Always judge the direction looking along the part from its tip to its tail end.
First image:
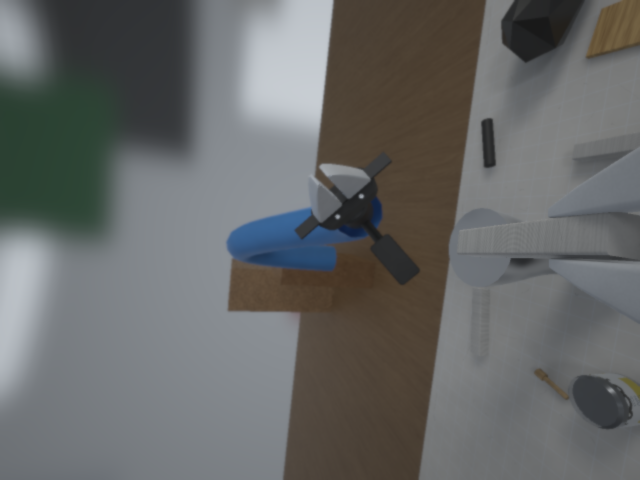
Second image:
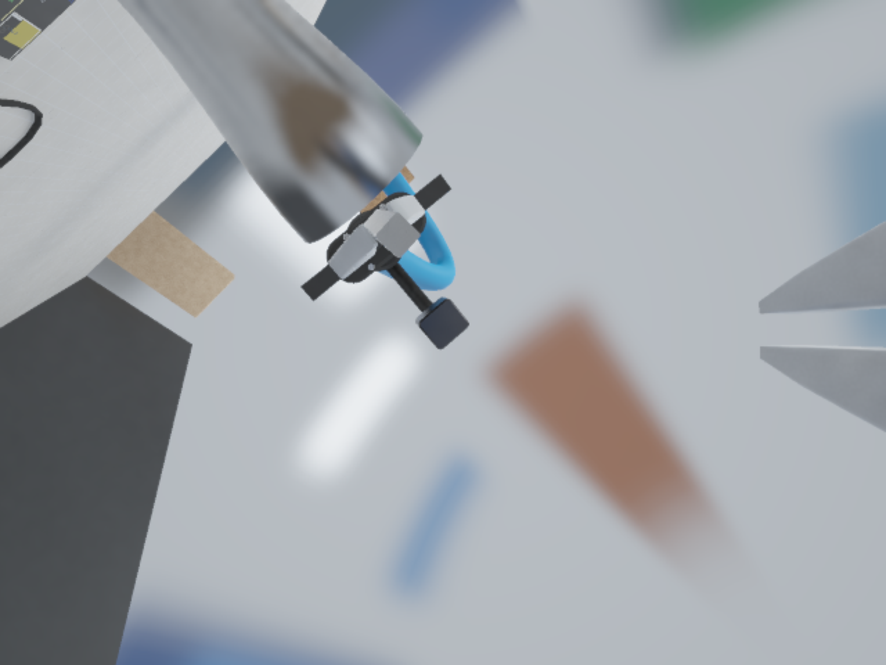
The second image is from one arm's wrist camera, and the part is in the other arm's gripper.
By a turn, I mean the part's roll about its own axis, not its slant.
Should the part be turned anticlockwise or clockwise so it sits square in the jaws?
Clockwise
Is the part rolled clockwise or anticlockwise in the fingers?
Anticlockwise
